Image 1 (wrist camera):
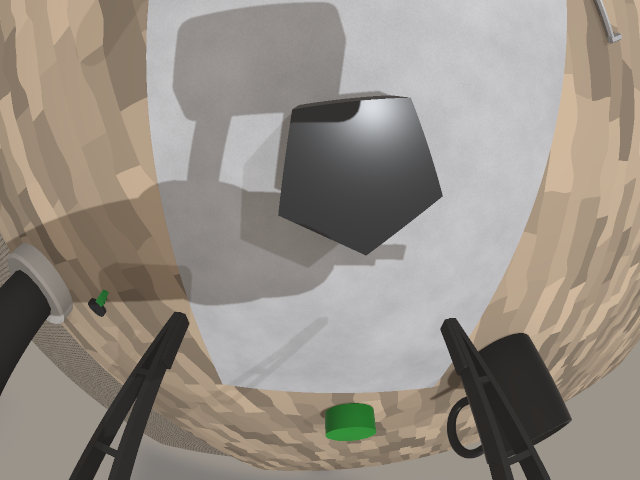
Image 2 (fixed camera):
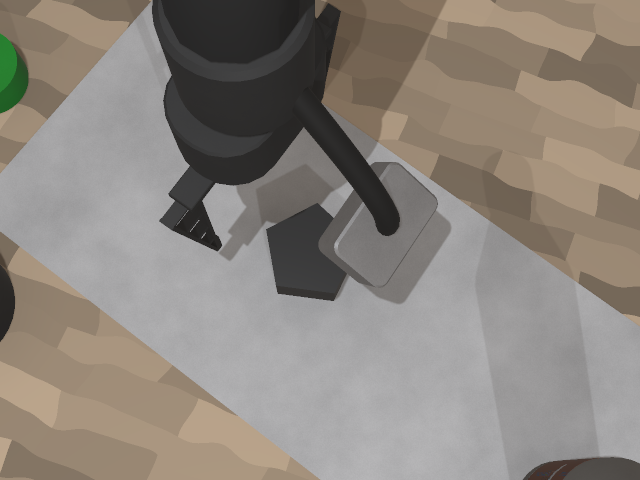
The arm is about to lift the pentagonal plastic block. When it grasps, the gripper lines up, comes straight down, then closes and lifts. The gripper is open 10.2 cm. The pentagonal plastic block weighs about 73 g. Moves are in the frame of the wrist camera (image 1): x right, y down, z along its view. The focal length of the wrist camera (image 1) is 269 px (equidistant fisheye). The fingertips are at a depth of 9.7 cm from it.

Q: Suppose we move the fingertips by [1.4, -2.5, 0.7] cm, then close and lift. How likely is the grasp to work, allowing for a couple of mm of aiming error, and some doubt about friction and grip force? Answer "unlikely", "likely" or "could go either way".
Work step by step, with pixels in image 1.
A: Open fingertips: [222, 254] and [465, 259]
Their height above the table: 3.6 cm
Way in: clear.
Between the pads: nothing. They close 0.7 cm short of it.
Answer: unlikely
